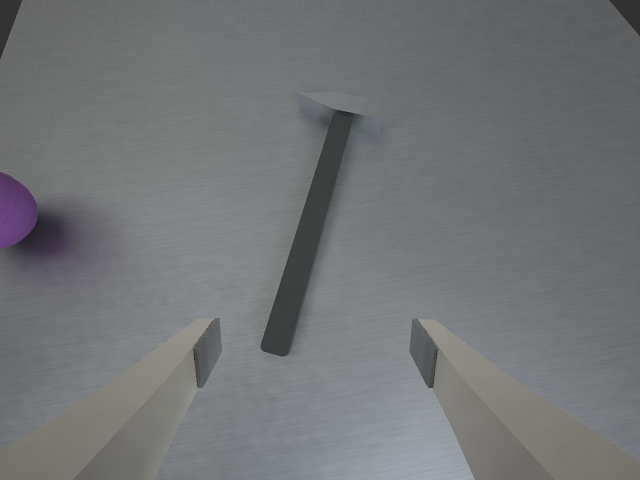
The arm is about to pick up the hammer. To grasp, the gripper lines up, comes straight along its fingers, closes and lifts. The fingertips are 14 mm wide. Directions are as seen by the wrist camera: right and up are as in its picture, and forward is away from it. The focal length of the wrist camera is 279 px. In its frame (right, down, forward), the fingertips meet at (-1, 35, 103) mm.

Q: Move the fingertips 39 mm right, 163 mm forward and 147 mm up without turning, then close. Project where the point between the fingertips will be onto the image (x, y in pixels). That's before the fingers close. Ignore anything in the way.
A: (359, 122)

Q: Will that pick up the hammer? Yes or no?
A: Yes

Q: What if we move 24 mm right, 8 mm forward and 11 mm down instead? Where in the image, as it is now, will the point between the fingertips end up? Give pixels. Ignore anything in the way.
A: (377, 355)

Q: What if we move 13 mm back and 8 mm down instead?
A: (315, 371)

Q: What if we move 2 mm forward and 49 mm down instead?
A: (316, 463)

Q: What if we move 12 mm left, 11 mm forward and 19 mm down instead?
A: (286, 371)
